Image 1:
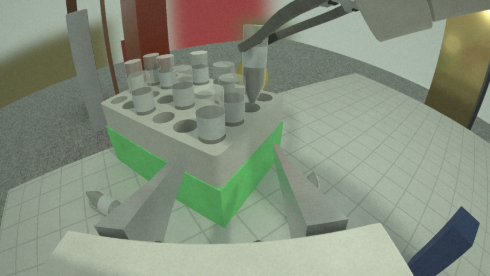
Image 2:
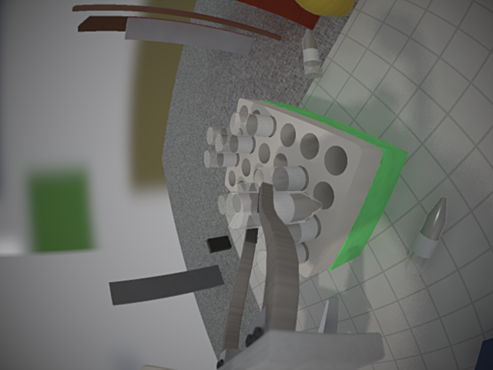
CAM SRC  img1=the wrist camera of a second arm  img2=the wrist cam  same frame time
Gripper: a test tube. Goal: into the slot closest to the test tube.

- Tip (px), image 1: (252, 103)
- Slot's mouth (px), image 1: (249, 107)
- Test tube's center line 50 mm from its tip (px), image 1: (254, 57)
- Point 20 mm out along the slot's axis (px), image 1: (249, 90)
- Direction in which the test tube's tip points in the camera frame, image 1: [-0.04, 0.86, 0.51]
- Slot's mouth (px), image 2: (323, 195)
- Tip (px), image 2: (319, 205)
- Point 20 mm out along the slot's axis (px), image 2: (307, 197)
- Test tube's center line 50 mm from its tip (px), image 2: (273, 208)
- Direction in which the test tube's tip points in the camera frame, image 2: [0.86, 0.02, 0.51]
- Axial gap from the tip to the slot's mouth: 9.0 mm
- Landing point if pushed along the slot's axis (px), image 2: (326, 204)
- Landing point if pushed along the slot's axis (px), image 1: (251, 110)
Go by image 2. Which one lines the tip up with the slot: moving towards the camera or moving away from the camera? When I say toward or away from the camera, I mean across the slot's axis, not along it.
Away
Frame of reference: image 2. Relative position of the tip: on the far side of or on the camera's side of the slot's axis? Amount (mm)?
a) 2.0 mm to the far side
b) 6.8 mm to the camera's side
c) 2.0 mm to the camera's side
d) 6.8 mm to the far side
c
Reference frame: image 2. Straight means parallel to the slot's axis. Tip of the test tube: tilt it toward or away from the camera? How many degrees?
Toward, 2°
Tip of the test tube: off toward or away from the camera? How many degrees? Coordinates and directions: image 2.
Away, 2°
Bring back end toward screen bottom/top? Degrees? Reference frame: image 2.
Toward screen bottom, 4°
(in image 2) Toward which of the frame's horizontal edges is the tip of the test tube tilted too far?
Toward the bottom edge
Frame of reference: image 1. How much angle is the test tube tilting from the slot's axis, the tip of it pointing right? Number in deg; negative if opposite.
-1
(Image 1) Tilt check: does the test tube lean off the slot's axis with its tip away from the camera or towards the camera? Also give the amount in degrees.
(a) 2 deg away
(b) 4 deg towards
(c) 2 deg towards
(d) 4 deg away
b
